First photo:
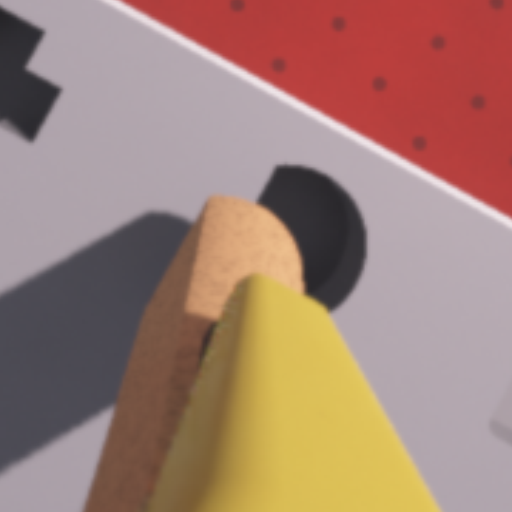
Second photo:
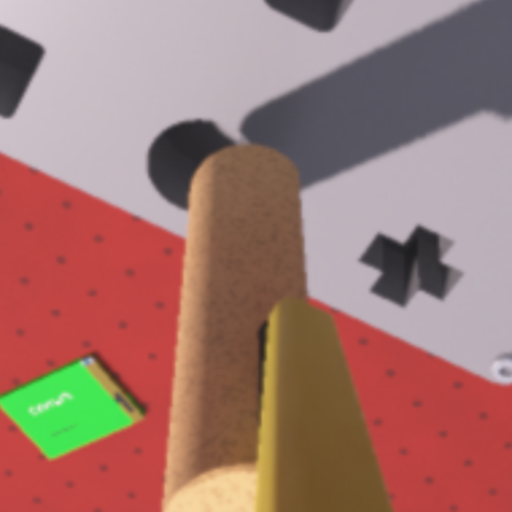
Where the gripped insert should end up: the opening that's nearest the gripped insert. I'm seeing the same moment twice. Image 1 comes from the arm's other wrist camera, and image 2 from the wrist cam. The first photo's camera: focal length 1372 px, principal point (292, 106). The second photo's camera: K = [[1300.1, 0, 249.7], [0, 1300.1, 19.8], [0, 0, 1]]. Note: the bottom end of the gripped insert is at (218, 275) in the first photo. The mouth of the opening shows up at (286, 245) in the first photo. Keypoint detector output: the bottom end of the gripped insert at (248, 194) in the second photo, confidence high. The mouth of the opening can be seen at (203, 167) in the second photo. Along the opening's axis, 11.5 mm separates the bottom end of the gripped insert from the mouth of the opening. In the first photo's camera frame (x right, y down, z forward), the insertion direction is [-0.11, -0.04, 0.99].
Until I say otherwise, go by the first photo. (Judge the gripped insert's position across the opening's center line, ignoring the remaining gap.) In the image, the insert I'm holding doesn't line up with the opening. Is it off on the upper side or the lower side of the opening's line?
lower

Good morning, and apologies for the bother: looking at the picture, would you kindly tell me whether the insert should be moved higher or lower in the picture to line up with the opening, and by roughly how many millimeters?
Higher, by 2 mm

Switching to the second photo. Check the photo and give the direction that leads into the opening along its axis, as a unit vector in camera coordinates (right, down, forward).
[0.09, -0.47, 0.88]

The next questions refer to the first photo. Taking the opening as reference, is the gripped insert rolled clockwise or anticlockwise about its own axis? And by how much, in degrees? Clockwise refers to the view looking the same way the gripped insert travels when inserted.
0°

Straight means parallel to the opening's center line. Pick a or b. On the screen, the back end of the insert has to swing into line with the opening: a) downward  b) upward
b

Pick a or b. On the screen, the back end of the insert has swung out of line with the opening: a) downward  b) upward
a

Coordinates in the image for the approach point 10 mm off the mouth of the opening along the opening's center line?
(294, 256)

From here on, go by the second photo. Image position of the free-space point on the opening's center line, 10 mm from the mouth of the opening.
(196, 197)

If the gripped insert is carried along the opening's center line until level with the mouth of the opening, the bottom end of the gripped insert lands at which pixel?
(253, 160)

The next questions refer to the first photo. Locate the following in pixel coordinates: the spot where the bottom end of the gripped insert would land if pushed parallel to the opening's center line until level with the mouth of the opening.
(213, 262)

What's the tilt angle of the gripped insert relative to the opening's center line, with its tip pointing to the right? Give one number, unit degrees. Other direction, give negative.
+6

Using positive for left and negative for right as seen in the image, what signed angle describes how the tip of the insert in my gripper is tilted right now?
-6°

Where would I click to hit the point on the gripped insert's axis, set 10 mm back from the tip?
(215, 297)

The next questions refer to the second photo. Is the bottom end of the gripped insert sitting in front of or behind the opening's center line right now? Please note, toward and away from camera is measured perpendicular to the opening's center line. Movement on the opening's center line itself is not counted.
In front

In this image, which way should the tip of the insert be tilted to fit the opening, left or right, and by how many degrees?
Right, 4 degrees

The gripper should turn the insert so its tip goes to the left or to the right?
So the tip goes to the right.
